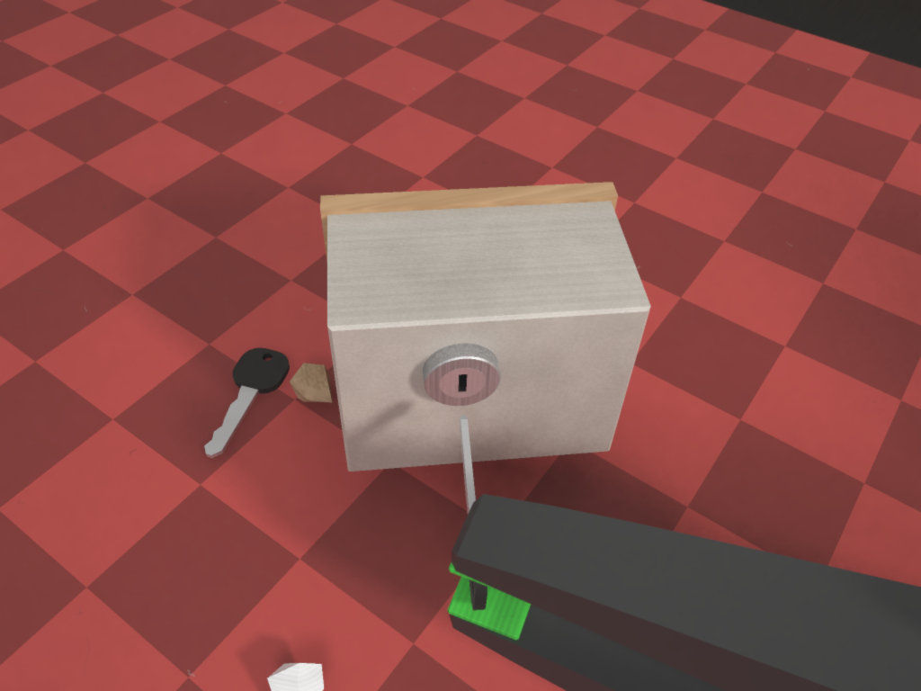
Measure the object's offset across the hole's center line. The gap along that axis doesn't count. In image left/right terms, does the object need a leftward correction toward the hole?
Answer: No
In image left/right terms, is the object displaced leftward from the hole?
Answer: Yes
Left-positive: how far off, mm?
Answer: 1 mm
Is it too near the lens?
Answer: No
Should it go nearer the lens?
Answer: Yes
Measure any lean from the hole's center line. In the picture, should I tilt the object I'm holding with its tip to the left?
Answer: Yes
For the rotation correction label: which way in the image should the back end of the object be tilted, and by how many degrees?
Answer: Right, 2.1°
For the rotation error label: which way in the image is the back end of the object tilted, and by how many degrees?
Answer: Left, 2.1°
